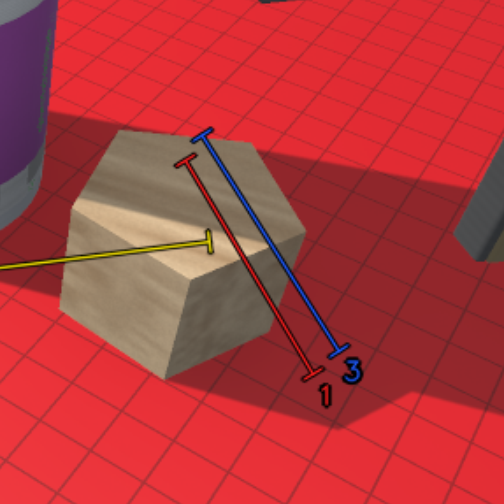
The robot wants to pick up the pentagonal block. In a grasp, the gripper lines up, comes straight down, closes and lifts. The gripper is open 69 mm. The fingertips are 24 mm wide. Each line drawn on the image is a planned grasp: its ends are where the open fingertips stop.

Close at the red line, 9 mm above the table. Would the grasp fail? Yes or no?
No
